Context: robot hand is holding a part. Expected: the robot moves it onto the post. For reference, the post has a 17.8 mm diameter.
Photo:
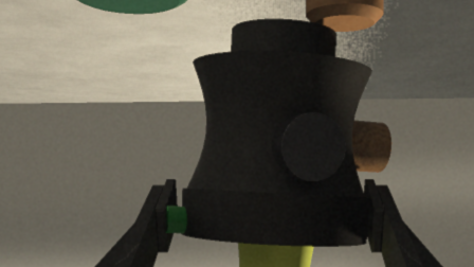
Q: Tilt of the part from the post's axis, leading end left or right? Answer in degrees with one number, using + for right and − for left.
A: 3
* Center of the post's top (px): [344, 23]
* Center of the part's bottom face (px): [284, 31]
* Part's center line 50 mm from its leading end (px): [273, 248]
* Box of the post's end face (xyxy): [314, 15, 374, 31]
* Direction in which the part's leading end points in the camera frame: [0.05, -1.00, -0.03]
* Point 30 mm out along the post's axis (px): [344, 154]
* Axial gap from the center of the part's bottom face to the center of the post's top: 1.6 mm
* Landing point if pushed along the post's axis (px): [284, 24]
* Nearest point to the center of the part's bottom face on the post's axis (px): [344, 31]
